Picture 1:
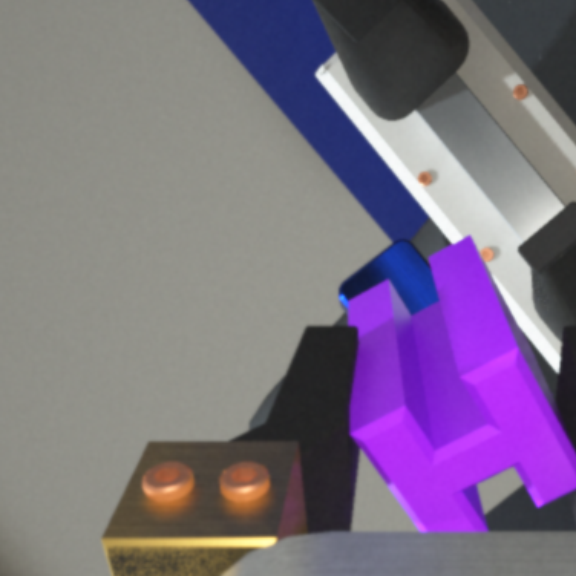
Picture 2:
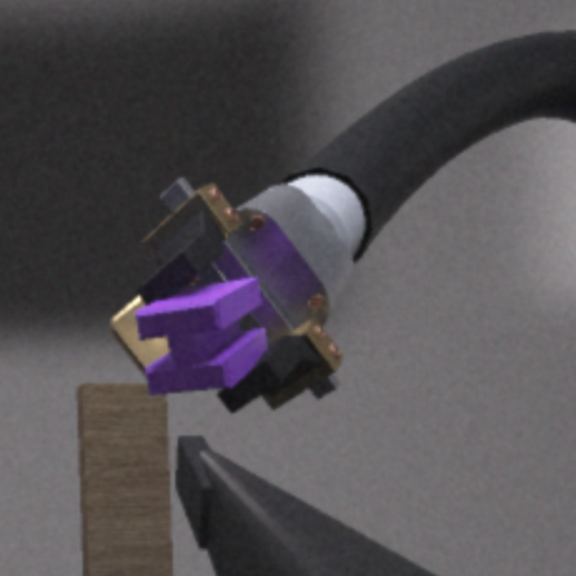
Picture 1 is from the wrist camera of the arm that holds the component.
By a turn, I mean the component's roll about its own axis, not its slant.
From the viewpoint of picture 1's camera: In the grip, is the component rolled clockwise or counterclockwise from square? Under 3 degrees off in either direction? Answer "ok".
counterclockwise

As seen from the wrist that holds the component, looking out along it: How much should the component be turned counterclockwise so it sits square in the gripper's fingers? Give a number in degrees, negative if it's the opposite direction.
-28

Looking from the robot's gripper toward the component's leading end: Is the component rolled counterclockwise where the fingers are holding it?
yes
